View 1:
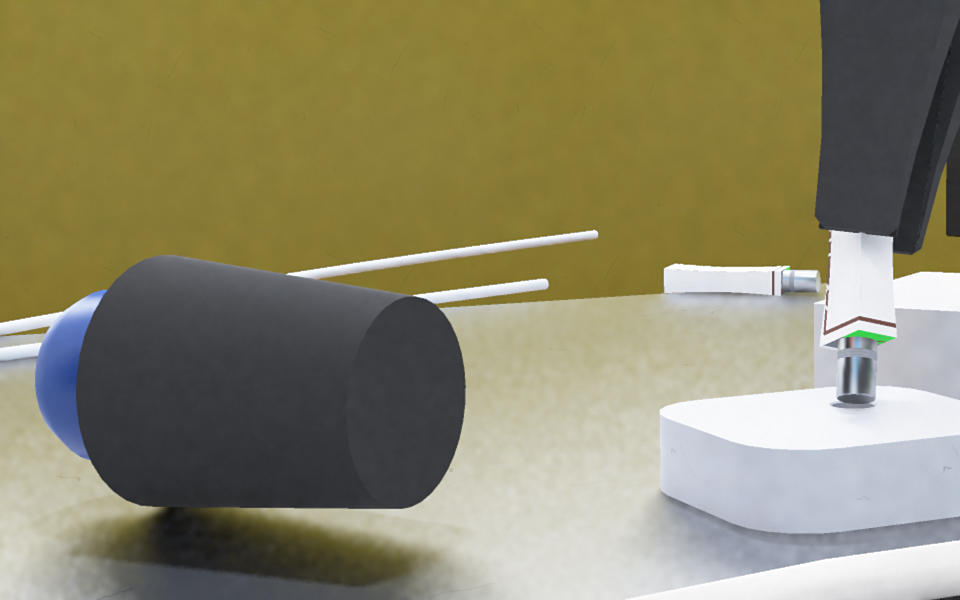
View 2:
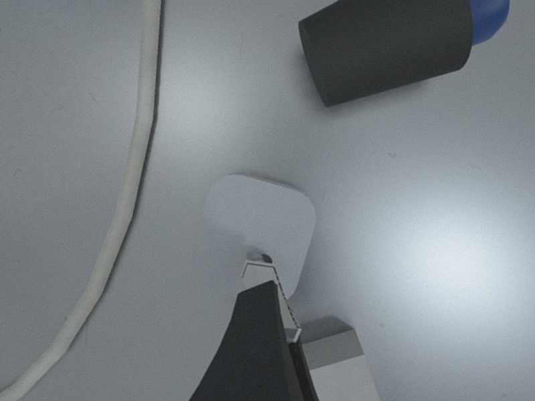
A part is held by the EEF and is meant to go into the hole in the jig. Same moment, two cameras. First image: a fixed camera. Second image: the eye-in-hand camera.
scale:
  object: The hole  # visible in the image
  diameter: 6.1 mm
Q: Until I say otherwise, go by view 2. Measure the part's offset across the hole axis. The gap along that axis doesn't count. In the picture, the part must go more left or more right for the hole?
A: More right
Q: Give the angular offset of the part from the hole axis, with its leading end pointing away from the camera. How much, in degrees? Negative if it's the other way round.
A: -15
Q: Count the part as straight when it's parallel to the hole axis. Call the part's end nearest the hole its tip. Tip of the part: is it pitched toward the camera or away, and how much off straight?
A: Toward, 15°
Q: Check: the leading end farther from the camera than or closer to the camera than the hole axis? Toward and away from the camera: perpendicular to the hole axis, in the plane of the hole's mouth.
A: Closer
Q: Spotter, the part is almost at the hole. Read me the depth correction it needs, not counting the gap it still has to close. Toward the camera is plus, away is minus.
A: -1.9 mm
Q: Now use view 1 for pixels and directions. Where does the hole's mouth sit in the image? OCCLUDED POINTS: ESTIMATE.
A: x=853, y=404
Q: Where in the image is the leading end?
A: x=855, y=399
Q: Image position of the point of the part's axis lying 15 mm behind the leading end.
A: x=859, y=293
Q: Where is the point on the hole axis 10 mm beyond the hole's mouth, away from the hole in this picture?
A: x=853, y=332
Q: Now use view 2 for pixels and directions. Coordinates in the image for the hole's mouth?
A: x=263, y=262
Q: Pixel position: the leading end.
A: x=253, y=255
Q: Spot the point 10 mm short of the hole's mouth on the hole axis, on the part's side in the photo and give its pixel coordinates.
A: x=261, y=271
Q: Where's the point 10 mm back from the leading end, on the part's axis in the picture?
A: x=259, y=273
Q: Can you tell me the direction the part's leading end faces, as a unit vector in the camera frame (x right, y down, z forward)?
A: [-0.21, -0.45, 0.87]
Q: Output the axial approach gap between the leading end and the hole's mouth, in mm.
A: 1.5
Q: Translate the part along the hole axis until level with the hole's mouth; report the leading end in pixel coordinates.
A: x=254, y=254
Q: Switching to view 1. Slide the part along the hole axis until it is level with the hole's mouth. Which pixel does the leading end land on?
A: x=855, y=410
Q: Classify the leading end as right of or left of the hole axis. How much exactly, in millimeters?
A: 0.4 mm right
